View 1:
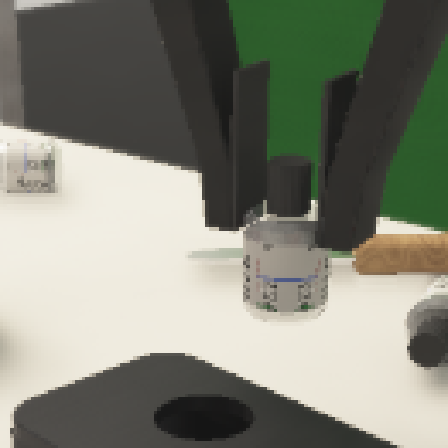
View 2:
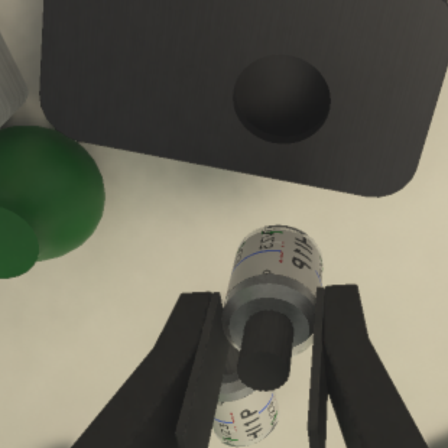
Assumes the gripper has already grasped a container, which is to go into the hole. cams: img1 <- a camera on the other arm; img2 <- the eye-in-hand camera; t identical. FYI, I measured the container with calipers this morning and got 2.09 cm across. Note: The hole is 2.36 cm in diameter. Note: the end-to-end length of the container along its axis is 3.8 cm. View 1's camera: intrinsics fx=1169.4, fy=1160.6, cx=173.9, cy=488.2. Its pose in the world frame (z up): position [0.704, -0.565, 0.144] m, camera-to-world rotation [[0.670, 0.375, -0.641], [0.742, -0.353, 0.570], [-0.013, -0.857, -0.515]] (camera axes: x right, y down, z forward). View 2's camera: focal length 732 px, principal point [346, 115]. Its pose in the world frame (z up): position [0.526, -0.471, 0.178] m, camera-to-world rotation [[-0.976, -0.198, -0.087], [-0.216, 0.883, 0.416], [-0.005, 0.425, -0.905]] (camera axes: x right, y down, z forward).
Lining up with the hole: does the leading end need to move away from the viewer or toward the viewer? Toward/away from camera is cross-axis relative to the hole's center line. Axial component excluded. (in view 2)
Toward
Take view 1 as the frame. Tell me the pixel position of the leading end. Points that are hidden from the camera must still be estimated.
[284, 311]
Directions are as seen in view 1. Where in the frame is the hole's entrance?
[203, 416]
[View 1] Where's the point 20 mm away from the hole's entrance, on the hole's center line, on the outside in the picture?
[203, 338]
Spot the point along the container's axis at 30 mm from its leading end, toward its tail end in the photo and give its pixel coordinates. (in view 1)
[288, 192]
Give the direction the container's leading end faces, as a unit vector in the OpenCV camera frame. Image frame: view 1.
[0.01, 0.86, 0.51]
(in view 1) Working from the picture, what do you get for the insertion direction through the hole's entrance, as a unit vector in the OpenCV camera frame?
[0.01, 0.86, 0.51]
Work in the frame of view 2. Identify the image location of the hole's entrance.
[281, 100]
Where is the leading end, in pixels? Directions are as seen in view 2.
[280, 256]
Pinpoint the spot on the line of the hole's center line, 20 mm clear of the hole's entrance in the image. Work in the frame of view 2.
[273, 138]
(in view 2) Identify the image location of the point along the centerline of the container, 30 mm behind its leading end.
[267, 344]
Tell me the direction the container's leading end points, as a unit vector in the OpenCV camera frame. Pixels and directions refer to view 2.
[0.01, -0.43, 0.90]
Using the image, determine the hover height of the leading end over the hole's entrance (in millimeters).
14.8 mm
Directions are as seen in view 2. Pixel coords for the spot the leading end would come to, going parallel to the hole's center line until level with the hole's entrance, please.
[285, 222]
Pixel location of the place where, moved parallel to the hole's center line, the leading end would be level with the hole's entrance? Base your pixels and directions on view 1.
[282, 365]
